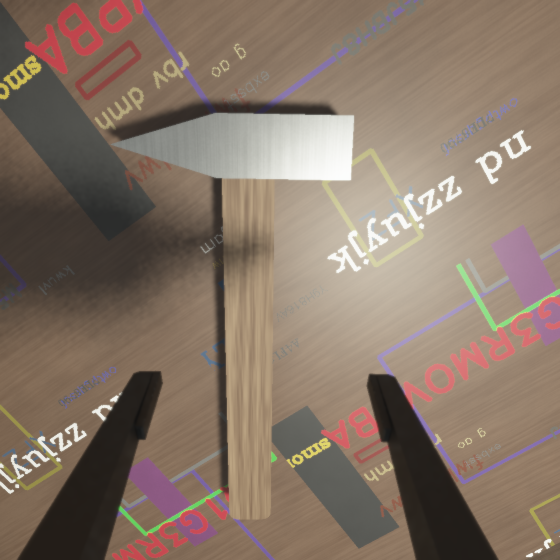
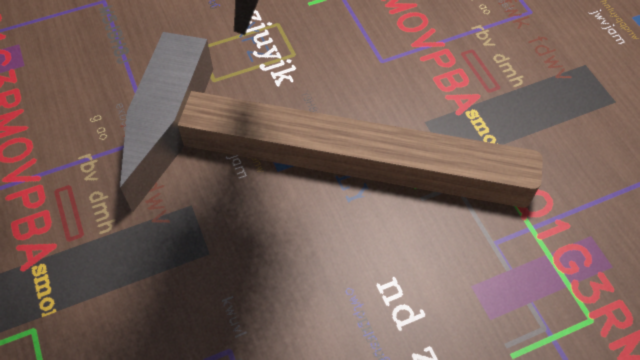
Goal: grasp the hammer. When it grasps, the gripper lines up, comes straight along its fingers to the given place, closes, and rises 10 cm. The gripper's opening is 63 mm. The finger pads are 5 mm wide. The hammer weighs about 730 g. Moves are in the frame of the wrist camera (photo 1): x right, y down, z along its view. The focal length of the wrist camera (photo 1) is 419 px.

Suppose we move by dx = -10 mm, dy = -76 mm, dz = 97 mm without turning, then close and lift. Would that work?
Yes.

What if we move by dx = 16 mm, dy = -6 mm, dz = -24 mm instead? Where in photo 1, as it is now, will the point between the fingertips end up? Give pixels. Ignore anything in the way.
[325, 375]

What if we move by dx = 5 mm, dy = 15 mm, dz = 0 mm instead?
[282, 427]

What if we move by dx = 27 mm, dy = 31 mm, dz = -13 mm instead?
[360, 501]
